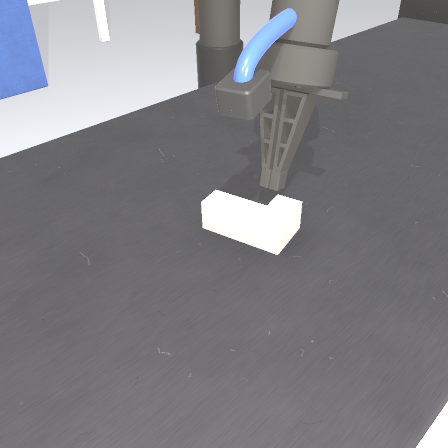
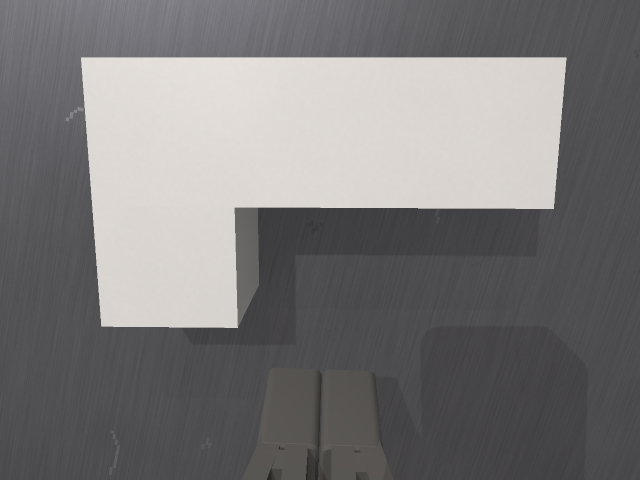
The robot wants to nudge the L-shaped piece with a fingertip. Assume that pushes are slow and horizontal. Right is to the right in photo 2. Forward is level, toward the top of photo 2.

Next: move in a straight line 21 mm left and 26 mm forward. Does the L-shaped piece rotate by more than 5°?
Yes

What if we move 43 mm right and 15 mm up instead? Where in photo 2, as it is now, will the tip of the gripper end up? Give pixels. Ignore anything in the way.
(584, 451)
